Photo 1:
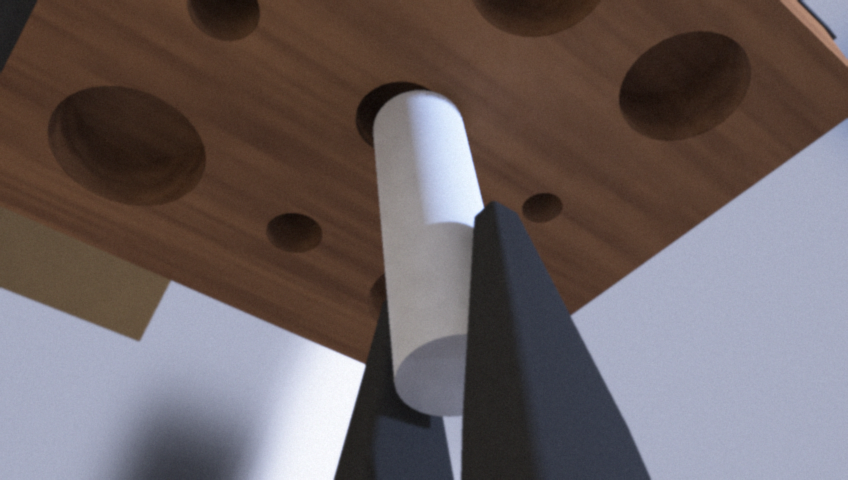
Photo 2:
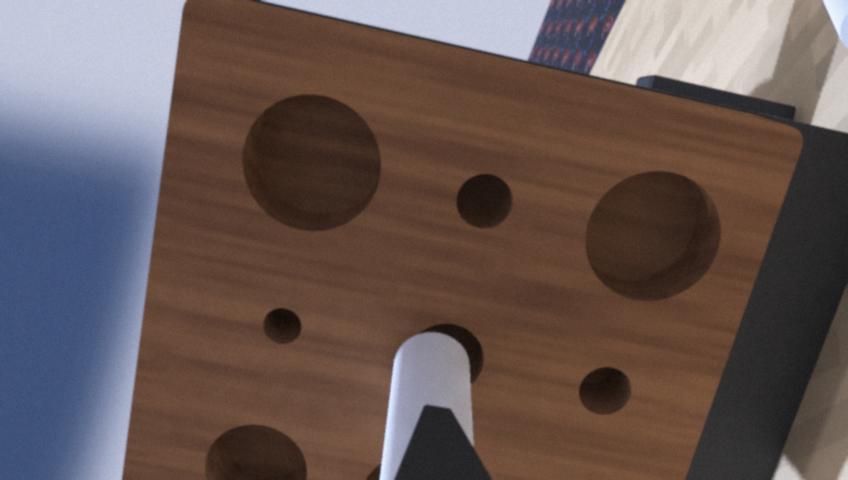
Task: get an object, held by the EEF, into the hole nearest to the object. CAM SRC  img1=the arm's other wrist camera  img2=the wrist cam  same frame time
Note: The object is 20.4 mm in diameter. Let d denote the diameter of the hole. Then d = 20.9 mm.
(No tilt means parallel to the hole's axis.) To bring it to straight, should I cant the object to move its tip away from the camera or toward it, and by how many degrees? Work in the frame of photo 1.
Tip toward the camera, 4°
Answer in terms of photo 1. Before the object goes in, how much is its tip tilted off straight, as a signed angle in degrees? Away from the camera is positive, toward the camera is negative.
+4°
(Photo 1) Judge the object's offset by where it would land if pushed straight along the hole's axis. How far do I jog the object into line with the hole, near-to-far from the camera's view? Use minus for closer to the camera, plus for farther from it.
-1.0 mm
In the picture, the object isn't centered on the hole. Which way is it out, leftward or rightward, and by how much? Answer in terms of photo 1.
Rightward, 3.8 mm
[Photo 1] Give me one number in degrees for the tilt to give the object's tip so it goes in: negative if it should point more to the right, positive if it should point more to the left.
-4°
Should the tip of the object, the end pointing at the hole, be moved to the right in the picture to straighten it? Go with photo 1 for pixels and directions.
Yes
